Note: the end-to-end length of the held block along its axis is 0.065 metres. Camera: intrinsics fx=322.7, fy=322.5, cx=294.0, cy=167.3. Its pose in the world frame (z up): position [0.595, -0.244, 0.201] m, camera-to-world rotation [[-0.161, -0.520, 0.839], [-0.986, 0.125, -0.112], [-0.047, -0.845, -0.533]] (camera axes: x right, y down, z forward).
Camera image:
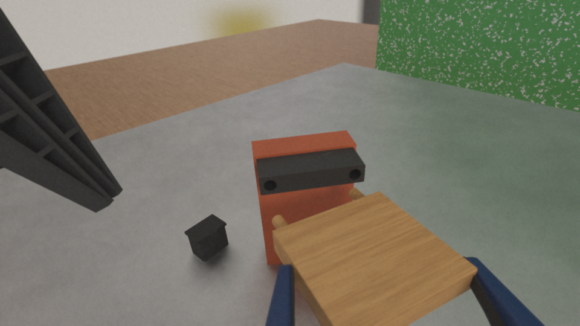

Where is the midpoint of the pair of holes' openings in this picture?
[313, 179]

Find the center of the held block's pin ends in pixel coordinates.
[316, 204]

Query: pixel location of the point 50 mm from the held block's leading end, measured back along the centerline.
[385, 280]

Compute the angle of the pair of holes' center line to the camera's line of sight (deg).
36.1°

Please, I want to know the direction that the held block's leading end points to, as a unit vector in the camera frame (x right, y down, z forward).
[-0.45, -0.46, 0.77]

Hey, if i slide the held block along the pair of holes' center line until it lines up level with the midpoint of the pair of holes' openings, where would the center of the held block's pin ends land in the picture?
[313, 196]

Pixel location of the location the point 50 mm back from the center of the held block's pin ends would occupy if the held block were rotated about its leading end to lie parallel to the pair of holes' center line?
[347, 292]

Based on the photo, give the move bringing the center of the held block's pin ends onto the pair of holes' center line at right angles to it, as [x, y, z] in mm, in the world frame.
[0.0, -0.1, 9.7]

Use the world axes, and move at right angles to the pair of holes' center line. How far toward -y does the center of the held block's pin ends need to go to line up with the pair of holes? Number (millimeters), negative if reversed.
0

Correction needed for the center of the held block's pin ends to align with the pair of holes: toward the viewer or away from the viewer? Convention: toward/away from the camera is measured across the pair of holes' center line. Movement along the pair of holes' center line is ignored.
toward

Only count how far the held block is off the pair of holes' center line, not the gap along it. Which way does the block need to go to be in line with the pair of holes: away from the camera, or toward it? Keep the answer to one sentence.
It needs to go toward the camera.

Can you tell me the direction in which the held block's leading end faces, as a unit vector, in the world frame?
[0.95, 0.30, 0.00]

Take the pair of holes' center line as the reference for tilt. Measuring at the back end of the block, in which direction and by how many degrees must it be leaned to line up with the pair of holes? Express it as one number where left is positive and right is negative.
+16.7°

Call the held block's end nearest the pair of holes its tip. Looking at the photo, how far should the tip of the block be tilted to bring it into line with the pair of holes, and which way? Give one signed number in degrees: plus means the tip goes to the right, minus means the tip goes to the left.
16.7°
